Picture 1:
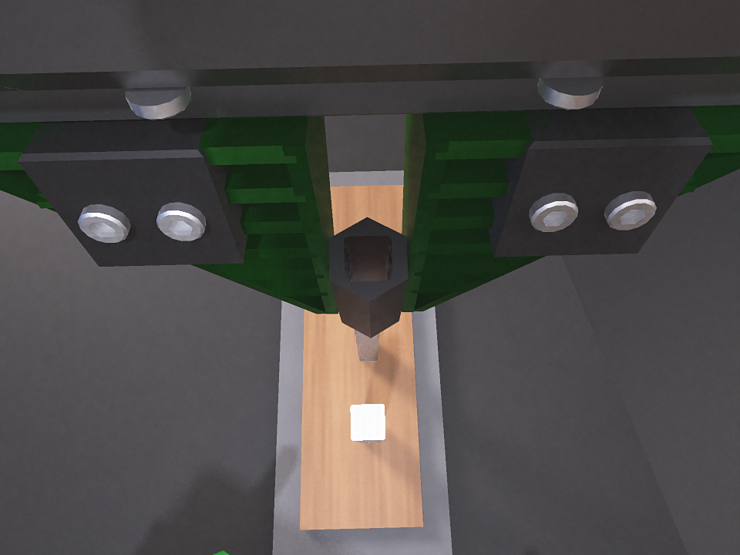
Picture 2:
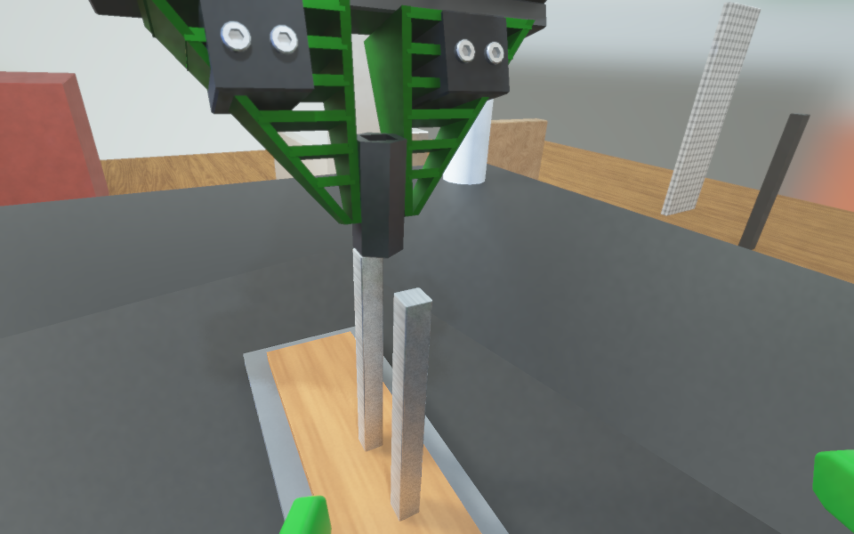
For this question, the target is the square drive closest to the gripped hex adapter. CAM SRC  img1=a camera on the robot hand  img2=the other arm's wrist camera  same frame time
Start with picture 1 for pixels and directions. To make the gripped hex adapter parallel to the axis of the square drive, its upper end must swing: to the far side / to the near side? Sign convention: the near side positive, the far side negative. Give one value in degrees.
-1
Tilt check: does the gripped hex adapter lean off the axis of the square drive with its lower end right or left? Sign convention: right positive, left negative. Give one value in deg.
0
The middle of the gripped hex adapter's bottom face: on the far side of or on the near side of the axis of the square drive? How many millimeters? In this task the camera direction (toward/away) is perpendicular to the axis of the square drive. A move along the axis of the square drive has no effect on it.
4 mm to the near side
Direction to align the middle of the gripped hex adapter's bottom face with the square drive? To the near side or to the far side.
far side
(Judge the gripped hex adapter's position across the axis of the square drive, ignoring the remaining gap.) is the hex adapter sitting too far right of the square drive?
yes
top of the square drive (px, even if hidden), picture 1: (364, 288)
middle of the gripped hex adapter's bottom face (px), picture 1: (370, 306)
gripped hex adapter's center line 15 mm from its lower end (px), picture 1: (369, 283)
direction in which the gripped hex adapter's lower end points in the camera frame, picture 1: [0.01, 0.30, 0.95]
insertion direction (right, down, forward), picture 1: [0.01, 0.33, 0.94]
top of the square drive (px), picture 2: (368, 251)
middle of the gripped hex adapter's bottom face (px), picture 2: (378, 248)
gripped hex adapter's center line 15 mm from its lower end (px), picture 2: (378, 191)
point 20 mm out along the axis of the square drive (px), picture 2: (367, 175)
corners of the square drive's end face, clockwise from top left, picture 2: (352, 248), (374, 245), (384, 254), (360, 258)
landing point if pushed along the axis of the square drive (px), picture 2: (378, 257)
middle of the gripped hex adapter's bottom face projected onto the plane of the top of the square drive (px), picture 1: (370, 309)
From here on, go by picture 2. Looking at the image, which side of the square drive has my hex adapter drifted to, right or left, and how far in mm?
Right, 3 mm
